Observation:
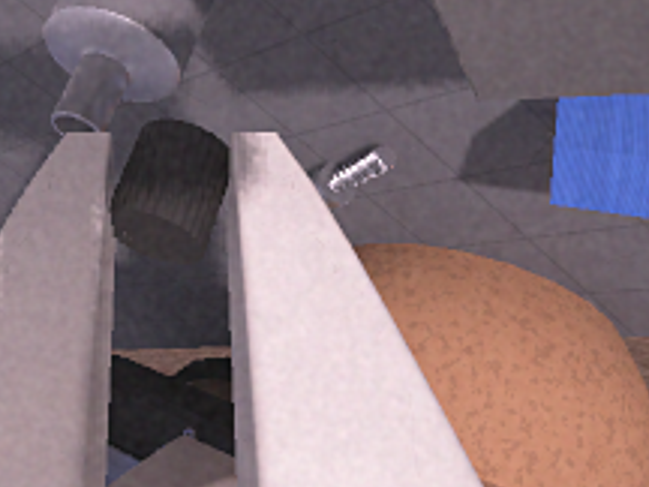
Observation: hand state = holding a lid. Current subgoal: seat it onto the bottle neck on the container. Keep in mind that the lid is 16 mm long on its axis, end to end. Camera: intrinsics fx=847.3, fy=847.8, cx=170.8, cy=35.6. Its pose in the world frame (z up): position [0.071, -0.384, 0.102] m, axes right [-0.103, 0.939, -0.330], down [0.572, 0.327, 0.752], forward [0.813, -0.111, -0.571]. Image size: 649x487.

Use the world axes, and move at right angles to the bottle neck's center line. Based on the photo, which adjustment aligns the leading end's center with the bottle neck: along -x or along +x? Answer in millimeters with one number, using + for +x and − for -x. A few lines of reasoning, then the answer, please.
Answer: Move right ≈ -18.9 mm, along [0.13, 0.99, 0.00]
Move to the far side ≈ 23.4 mm, along [0.99, -0.13, 0.00]
x: -18.9 × 0.13 + 23.4 × 0.99 = 20.7 mm
Final answer: 20.7
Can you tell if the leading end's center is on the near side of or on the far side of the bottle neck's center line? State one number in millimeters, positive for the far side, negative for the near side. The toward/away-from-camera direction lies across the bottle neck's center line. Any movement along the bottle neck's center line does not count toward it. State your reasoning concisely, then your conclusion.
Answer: Leading end at [187, 148], bottle neck at [75, 129]
Gap along the axis ≈ 6.8 mm
Pushed straight on, it lands at [200, 113]
Its miss has a component of 64.0 px to the near side
Scale that way ≈ 2.73 px/mm
Offset = 64.0 / 2.73 = 23.4 mm
Final answer: -23.4
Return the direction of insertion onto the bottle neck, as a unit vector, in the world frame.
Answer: [0.00, 0.00, -1.00]
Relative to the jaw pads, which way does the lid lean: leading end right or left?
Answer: Right
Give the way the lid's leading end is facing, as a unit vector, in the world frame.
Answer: [0.01, 0.00, -1.00]
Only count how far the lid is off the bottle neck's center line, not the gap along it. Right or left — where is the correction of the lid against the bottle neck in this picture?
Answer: Left
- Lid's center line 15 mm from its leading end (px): [155, 231]
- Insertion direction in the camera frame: [0.33, -0.75, 0.57]
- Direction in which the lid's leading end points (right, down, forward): [0.33, -0.75, 0.58]
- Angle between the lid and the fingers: 20°
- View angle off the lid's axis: 61°
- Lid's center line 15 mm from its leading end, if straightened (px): [155, 231]
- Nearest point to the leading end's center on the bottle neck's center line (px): [61, 160]
